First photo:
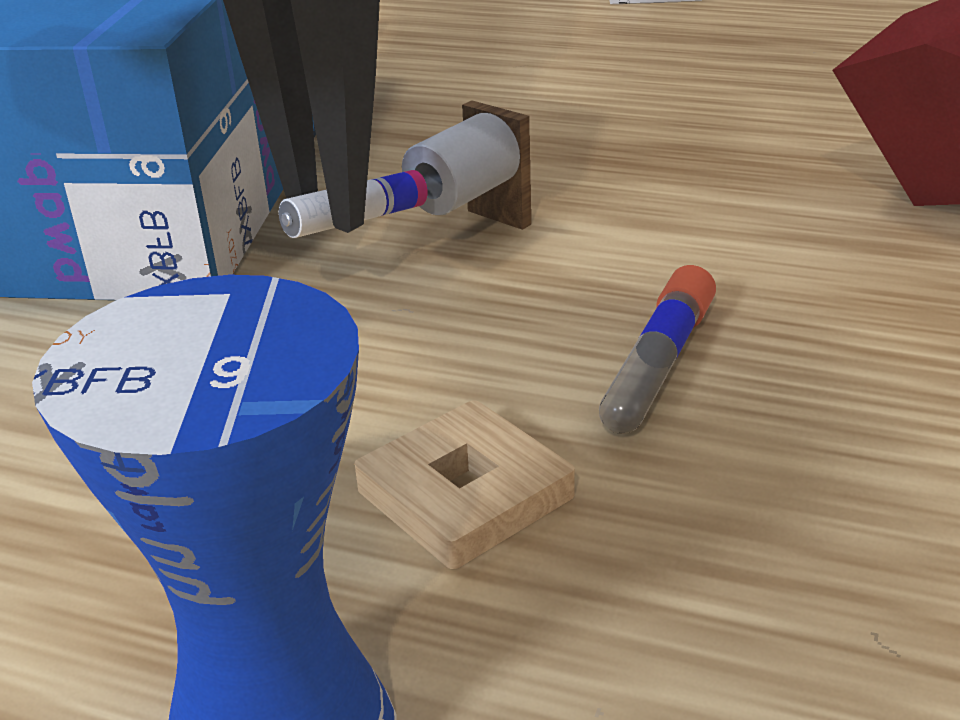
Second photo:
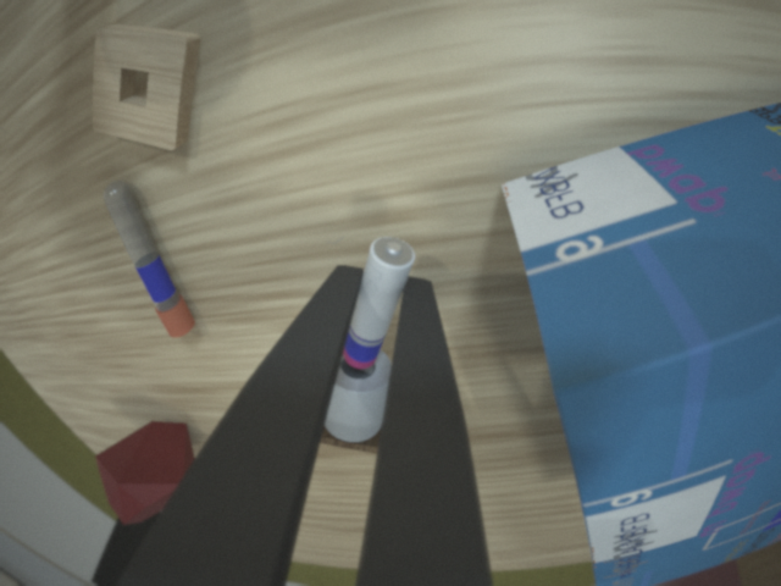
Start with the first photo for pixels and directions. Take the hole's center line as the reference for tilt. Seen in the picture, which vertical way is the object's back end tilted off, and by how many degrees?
Up, 11°
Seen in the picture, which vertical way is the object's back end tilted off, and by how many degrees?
Up, 11°
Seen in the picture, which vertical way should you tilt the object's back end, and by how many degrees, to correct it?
Down, 11°
